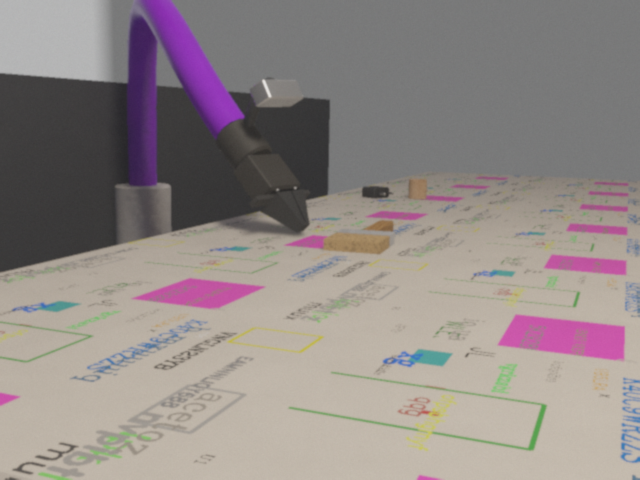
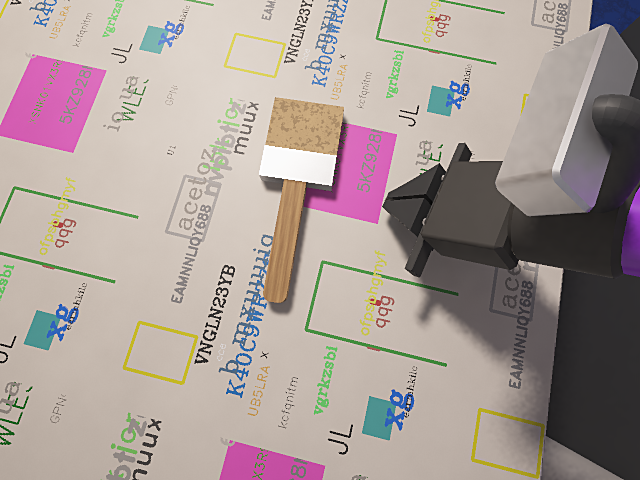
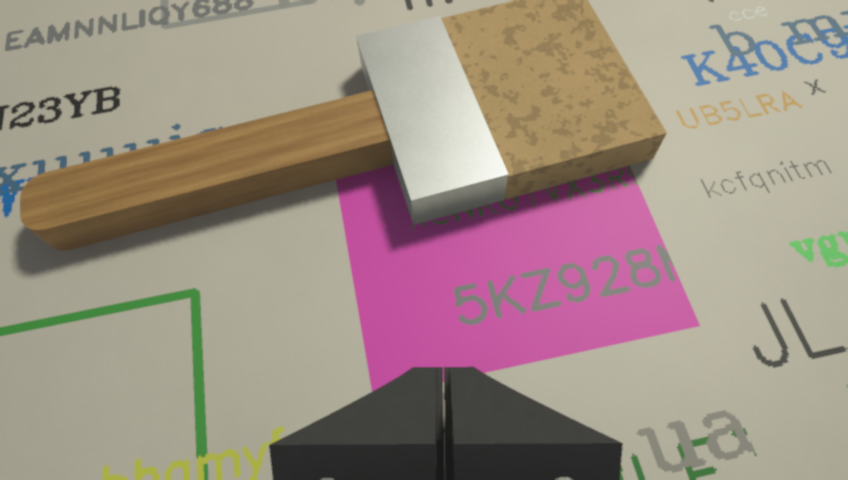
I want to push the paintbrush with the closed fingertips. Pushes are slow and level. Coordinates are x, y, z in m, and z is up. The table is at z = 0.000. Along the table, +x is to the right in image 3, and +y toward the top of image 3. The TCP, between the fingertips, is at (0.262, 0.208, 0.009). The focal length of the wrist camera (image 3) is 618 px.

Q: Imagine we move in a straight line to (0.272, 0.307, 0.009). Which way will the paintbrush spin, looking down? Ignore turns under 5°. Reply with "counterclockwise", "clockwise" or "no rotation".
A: counterclockwise

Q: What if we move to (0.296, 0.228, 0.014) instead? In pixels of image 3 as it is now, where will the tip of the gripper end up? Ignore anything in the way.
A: (587, 297)
